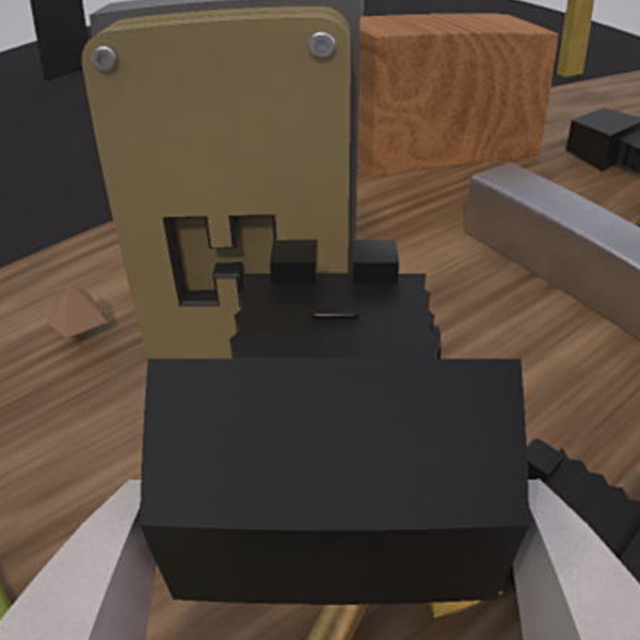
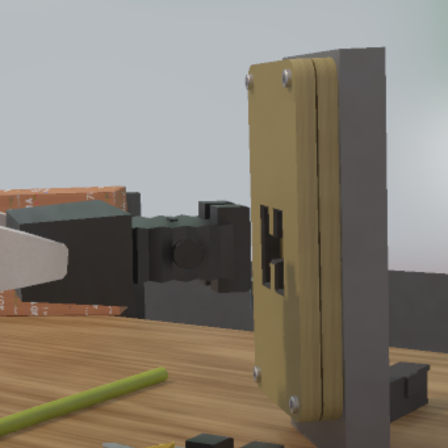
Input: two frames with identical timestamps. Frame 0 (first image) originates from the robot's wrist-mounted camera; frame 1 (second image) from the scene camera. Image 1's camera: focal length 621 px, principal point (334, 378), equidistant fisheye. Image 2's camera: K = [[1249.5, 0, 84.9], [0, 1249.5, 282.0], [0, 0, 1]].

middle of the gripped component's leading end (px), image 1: (334, 286)
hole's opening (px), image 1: (223, 263)
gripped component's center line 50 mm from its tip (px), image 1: (334, 478)
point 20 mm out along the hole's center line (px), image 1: (209, 315)
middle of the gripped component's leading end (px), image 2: (240, 244)
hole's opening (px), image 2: (271, 249)
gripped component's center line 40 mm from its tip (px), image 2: (103, 249)
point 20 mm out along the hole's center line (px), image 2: (209, 253)
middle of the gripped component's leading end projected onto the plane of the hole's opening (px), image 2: (295, 241)
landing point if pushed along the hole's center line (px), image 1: (335, 244)
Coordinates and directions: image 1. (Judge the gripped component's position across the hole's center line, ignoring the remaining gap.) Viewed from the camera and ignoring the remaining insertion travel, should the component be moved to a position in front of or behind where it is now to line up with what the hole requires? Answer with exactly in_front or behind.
behind
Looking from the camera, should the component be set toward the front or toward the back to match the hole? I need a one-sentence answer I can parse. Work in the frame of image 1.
It should be set toward the back.
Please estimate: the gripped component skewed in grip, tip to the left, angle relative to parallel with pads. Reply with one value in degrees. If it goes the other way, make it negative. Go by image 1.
0.0
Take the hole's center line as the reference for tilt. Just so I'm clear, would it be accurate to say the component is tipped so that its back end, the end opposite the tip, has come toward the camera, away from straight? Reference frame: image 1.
Yes
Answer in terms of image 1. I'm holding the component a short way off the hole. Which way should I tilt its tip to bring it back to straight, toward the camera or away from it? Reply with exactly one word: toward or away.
toward
